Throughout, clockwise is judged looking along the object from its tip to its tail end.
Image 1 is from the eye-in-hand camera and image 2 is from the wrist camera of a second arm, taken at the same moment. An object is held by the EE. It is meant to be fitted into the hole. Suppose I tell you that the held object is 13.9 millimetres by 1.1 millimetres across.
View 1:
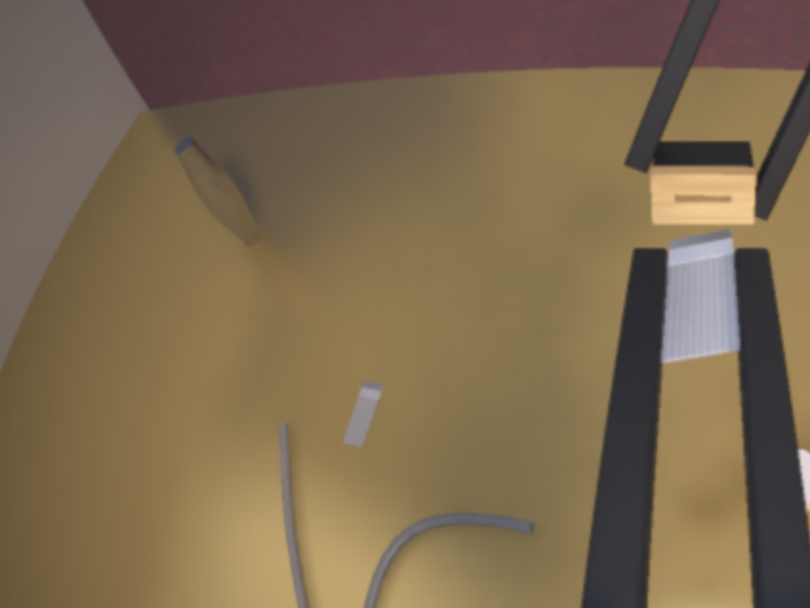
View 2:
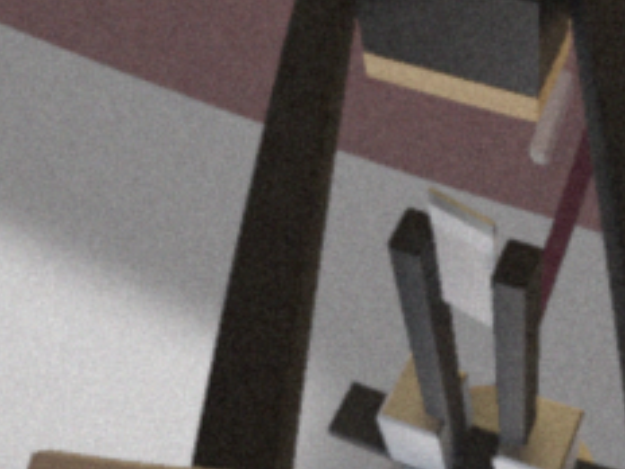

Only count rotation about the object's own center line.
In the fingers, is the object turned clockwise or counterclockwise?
Clockwise
